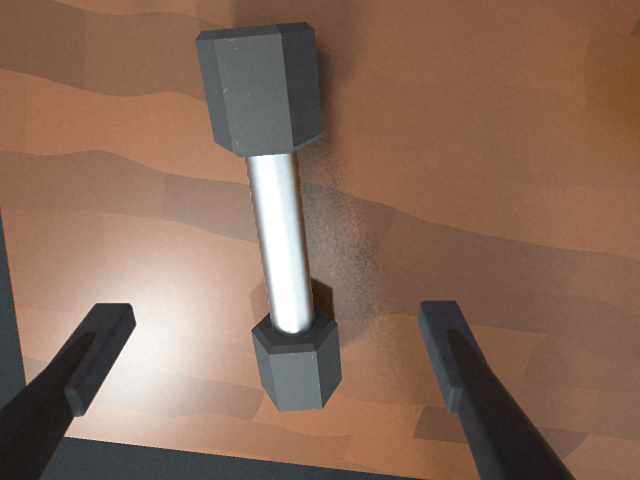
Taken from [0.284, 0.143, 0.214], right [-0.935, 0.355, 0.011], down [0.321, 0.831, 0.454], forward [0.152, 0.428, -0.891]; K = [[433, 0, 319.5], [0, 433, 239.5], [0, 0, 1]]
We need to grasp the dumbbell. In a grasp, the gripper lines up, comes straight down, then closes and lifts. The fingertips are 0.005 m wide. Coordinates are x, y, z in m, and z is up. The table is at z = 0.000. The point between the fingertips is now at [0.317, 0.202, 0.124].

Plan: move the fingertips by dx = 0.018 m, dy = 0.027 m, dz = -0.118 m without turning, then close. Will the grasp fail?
No.

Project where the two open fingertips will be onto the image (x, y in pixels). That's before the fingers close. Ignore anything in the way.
[214, 227] and [350, 227]

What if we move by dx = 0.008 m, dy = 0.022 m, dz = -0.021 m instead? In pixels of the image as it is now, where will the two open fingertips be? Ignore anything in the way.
[175, 334] and [398, 332]

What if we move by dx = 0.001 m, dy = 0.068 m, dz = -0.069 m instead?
[267, 335] and [422, 334]

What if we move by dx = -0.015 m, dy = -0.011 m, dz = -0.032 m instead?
[197, 208] and [434, 207]

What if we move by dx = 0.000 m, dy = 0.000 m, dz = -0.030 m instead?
[170, 256] and [397, 254]

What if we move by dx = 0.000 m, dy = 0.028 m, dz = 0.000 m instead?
[188, 389] and [443, 386]

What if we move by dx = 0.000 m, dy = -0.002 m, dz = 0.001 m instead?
[128, 311] and [417, 309]

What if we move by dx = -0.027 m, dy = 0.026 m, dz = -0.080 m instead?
[290, 228] and [454, 227]

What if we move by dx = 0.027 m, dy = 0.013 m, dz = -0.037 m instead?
[129, 301] and [333, 299]
